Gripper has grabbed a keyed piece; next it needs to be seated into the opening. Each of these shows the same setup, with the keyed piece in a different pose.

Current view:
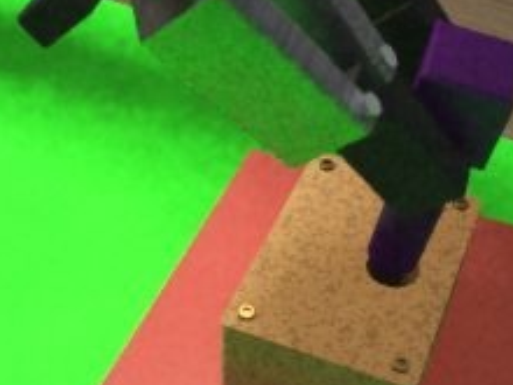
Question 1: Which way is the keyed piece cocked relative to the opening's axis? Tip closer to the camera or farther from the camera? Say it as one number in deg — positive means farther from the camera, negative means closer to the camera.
+4
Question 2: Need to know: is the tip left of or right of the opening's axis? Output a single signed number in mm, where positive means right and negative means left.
-0.8
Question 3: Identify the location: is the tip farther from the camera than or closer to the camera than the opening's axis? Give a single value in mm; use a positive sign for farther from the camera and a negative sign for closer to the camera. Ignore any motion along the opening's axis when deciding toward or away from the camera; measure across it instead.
+1.9
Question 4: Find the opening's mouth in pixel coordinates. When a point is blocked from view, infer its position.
x=393, y=267
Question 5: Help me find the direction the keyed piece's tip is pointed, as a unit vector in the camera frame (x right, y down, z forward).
[-0.14, 0.55, 0.82]
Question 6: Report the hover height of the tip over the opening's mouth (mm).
2.5

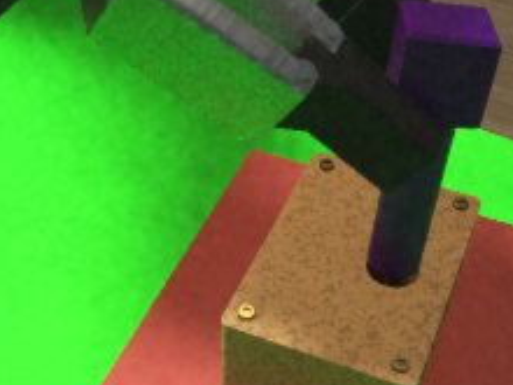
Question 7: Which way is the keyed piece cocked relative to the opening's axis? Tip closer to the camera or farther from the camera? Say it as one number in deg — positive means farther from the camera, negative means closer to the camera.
-10
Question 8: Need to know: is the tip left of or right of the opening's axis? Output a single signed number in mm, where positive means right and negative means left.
-0.3
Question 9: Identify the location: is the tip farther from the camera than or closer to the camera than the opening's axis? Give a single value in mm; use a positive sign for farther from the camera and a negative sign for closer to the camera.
-1.9
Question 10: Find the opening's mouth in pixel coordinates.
x=393, y=267
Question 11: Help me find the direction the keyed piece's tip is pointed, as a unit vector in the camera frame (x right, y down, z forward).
[-0.09, 0.74, 0.66]
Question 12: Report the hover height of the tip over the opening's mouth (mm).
3.6

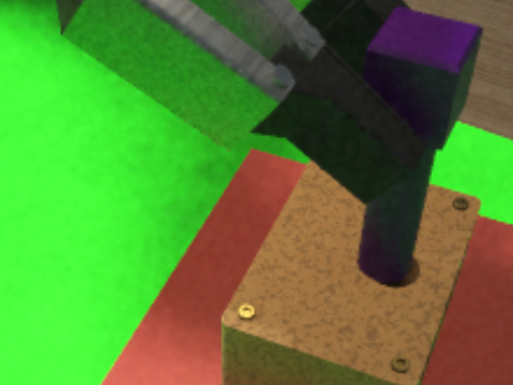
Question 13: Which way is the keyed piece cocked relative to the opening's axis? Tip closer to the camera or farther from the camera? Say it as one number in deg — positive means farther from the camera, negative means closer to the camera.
-4
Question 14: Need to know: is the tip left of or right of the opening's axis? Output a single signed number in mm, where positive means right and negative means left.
-2.6
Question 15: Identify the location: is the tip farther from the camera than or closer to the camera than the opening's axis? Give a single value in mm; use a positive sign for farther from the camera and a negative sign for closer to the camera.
-3.1
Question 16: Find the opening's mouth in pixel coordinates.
x=393, y=267
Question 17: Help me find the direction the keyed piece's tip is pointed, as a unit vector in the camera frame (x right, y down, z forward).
[-0.04, 0.68, 0.73]
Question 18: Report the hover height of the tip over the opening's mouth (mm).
3.2

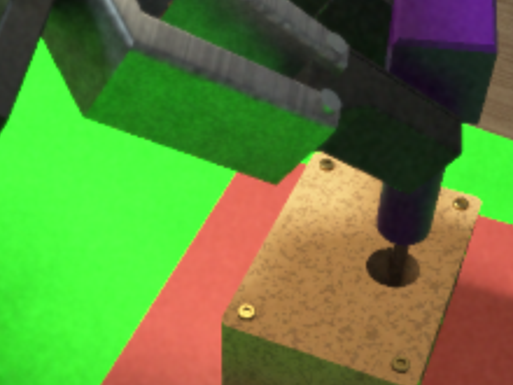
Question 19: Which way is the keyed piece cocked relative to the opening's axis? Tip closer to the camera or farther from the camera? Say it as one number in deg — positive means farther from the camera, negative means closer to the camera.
+7
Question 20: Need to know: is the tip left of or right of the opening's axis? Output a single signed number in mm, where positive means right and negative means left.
+0.2
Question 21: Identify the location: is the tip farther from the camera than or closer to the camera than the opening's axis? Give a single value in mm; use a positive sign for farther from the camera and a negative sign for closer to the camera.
+2.4
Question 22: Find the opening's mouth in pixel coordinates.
x=393, y=267
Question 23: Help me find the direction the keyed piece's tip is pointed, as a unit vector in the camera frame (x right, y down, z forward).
[0.01, 0.54, 0.84]
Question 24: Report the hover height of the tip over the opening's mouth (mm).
13.5

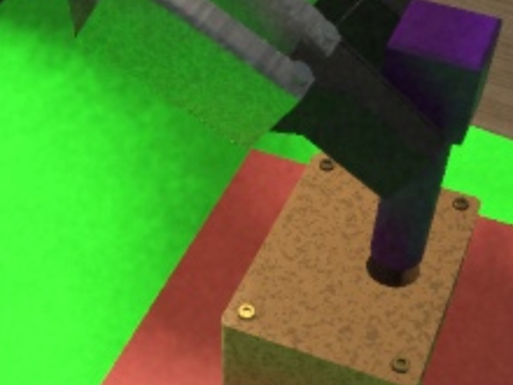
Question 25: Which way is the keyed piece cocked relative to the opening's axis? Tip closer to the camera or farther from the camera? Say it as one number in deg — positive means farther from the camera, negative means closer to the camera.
0
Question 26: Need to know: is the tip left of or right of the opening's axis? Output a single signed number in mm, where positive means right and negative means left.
0.0
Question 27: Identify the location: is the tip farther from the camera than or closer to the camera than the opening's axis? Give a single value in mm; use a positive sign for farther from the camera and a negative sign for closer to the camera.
0.0
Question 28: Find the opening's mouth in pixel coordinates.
x=393, y=267
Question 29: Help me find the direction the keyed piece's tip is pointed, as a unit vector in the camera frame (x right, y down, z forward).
[-0.04, 0.63, 0.77]
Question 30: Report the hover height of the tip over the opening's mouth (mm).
5.8

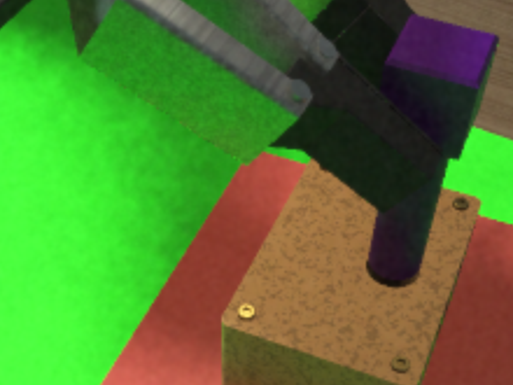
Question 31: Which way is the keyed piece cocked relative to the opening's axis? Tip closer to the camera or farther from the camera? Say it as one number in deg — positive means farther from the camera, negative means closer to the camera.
0
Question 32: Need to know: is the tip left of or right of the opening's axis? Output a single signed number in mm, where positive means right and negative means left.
0.0
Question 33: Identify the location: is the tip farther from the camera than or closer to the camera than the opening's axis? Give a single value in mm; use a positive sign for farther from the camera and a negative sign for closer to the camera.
+0.1
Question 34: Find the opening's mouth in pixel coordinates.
x=393, y=267
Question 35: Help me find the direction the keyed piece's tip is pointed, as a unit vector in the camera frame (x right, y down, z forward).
[-0.04, 0.63, 0.78]
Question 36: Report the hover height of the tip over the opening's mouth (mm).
1.9
